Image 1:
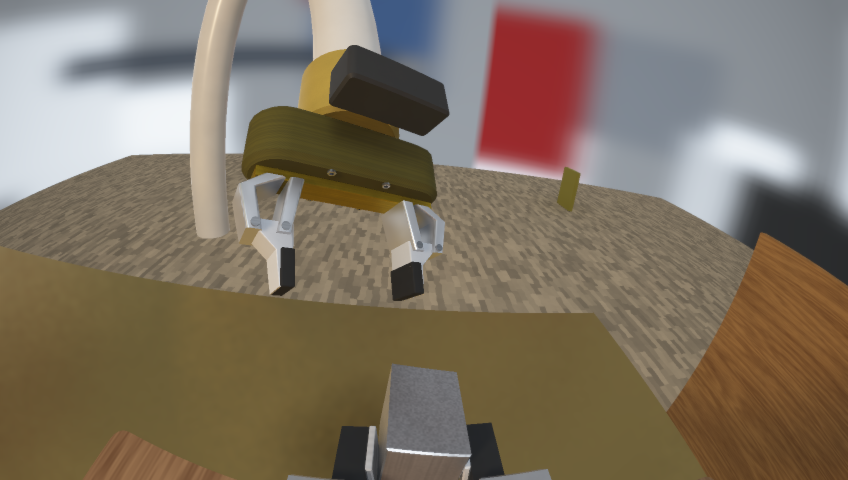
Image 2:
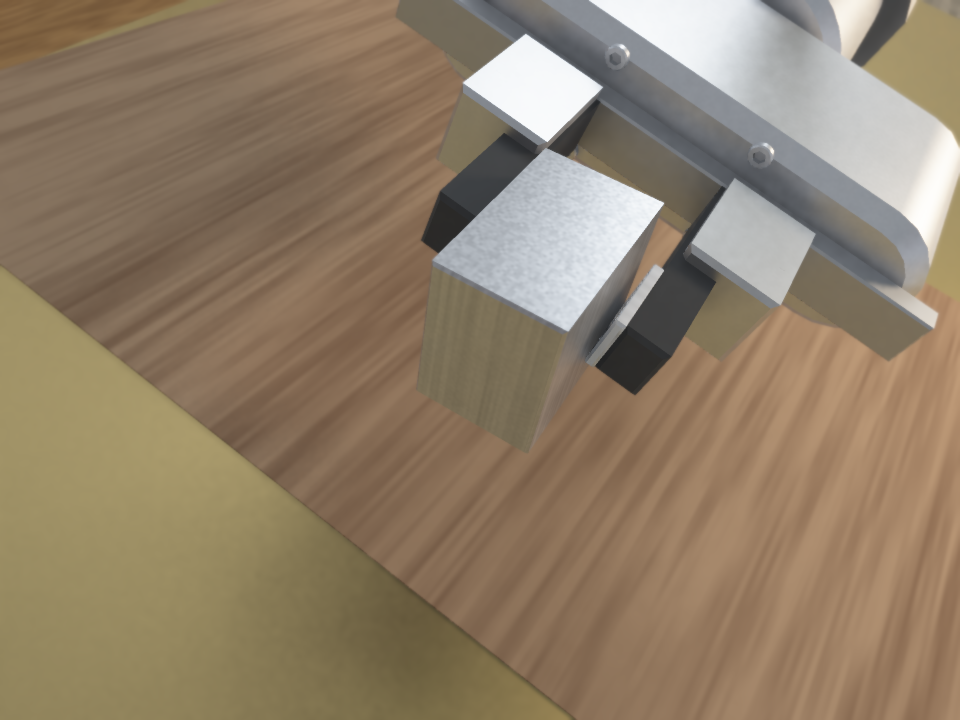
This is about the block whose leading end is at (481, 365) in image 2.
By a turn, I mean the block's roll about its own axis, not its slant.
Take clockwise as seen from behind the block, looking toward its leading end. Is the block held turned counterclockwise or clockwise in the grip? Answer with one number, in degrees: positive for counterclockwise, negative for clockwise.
-12
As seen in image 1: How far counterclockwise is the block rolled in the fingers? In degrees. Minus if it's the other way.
-12
